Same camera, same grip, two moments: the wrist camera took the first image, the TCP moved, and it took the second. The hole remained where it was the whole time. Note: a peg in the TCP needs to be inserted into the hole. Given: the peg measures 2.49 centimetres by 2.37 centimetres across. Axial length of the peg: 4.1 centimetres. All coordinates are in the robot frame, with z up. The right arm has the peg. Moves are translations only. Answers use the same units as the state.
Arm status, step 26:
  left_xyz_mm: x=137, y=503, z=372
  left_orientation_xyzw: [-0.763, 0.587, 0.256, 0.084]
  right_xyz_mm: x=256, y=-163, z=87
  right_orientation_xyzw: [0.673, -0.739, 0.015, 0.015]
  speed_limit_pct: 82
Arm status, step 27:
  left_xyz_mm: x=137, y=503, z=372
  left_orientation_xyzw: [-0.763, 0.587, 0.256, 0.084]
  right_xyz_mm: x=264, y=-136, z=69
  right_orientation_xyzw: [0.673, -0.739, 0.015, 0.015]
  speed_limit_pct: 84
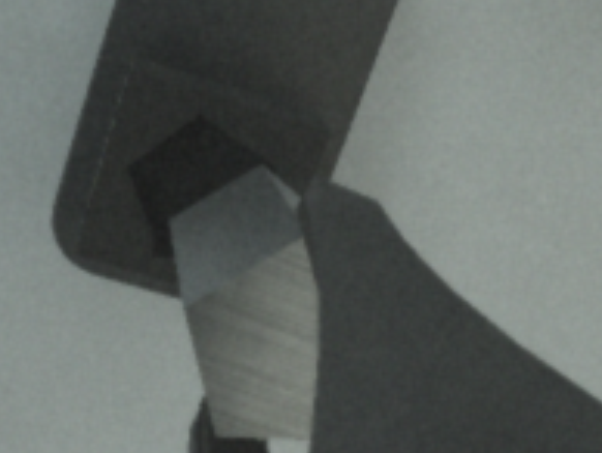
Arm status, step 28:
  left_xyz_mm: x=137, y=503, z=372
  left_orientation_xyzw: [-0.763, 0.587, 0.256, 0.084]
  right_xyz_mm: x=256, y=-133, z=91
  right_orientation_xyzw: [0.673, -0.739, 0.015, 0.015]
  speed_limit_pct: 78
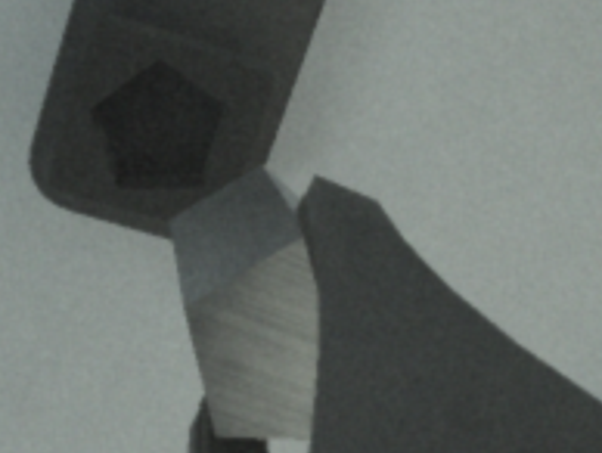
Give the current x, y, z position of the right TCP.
x=256, y=-133, z=91
